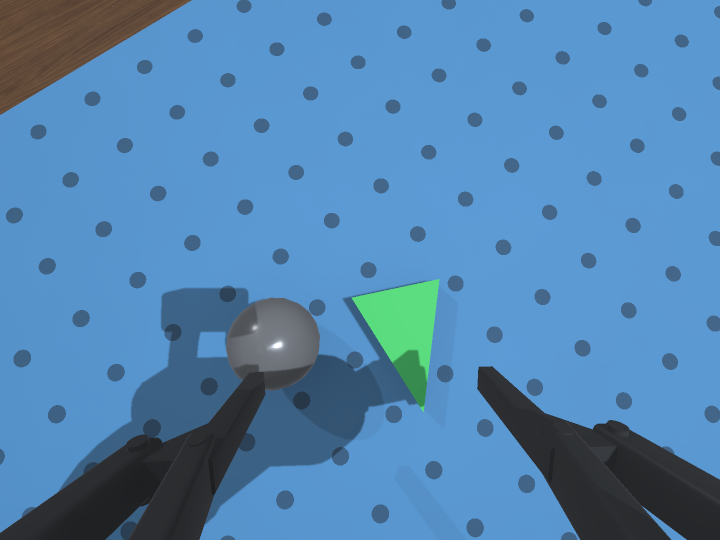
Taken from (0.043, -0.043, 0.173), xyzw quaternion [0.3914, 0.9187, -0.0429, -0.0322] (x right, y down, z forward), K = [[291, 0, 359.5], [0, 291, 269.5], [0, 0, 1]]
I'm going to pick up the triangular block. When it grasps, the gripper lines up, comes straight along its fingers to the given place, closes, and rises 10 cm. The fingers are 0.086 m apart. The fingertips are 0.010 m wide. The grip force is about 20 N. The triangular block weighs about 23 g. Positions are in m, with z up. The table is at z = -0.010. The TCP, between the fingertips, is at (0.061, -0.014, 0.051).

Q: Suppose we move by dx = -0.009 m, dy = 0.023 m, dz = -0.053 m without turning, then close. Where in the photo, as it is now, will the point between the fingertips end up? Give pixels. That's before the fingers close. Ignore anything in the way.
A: (405, 371)

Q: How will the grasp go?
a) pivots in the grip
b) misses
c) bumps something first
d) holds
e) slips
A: d
